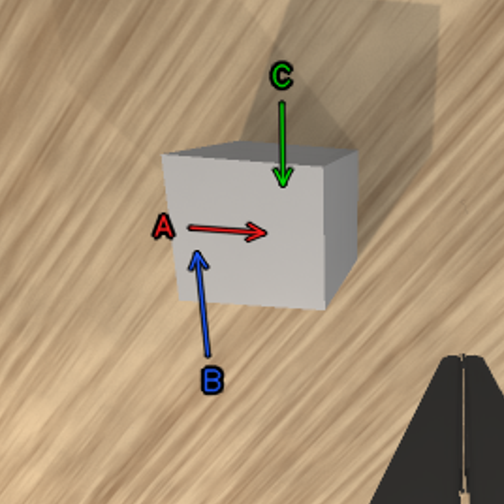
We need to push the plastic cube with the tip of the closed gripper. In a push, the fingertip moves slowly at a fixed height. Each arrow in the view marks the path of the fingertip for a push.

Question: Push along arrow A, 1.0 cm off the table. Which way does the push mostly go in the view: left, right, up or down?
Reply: right

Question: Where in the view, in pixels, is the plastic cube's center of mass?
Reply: (278, 217)

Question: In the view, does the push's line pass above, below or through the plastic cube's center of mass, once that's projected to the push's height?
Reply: Below it

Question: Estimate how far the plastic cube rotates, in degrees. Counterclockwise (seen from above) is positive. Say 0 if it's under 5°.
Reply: 23
